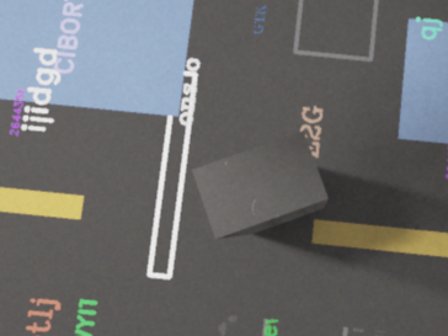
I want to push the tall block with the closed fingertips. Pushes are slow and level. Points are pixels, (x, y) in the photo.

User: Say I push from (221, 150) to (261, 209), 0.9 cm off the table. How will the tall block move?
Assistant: It slides, and turns counterclockwise by about 40° (seen from above).
